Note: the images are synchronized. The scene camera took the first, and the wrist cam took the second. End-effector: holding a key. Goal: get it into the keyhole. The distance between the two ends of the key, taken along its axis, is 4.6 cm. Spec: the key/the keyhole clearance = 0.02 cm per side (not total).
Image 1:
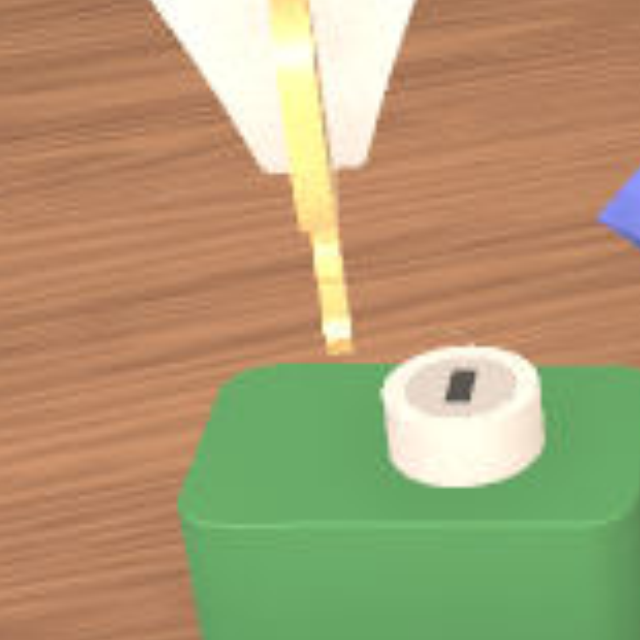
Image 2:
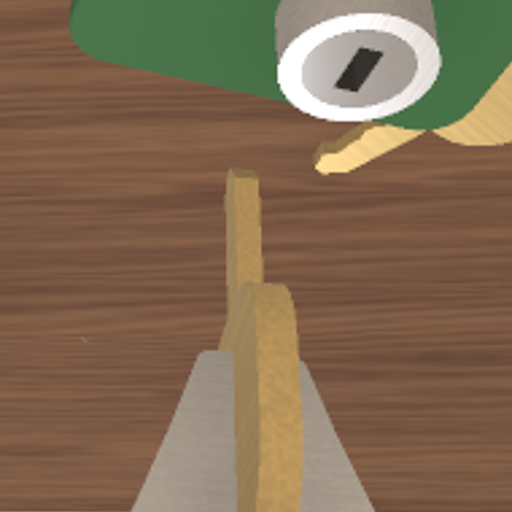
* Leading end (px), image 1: (340, 349)
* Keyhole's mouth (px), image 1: (461, 386)
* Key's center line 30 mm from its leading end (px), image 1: (306, 101)
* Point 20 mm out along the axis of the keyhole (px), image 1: (443, 232)
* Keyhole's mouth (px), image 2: (358, 70)
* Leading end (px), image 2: (240, 174)
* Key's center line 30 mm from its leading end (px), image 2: (248, 425)
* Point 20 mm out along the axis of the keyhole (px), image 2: (374, 219)
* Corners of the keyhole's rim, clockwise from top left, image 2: (359, 46), (384, 52), (356, 92), (332, 87)
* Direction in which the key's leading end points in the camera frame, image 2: [0.06, -0.81, 0.58]
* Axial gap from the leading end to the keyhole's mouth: 10.6 mm
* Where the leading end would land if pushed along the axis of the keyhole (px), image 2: (237, 100)
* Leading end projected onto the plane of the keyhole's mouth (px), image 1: (352, 430)
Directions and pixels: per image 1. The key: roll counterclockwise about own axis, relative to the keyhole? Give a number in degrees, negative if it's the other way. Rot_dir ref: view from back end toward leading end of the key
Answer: 11
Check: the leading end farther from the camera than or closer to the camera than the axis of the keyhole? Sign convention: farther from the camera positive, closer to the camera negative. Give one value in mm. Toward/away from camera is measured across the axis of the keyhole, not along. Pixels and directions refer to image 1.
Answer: -6.2
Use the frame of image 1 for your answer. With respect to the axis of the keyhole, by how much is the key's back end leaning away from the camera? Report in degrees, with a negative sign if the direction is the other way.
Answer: 0
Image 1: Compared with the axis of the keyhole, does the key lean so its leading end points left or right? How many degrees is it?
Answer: 0°
